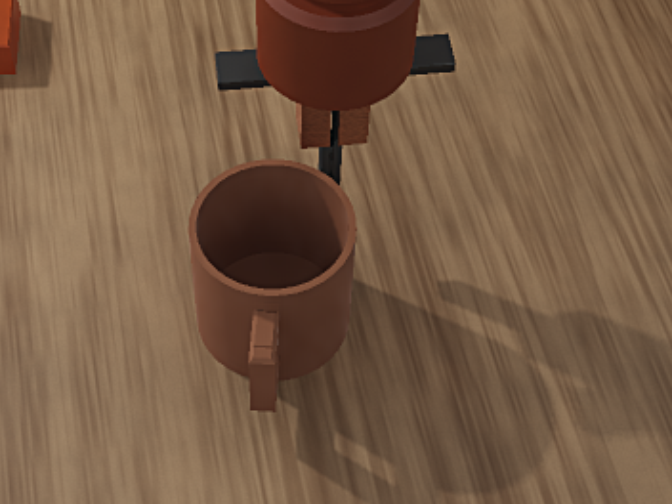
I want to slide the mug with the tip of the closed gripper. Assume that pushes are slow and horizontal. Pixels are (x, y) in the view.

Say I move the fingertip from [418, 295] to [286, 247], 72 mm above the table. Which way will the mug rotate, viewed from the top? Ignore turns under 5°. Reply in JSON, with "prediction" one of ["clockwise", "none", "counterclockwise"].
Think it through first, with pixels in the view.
In the view, it goes mostly left.
The center of mass is at [271, 288]. Projected to the push's height, it's at [271, 243].
The push's line passes through the center of mass.
Pushing left, through the center of mass, slides it with almost no turn.
Answer: {"prediction": "none"}
